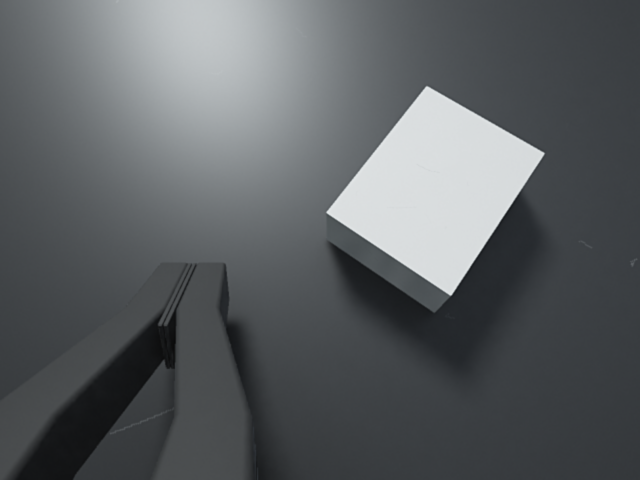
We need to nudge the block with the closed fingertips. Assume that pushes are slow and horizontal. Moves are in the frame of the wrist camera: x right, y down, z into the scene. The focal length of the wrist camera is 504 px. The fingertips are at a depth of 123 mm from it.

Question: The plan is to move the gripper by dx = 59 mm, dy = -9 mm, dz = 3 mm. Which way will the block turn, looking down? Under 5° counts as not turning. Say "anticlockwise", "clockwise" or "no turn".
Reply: anticlockwise
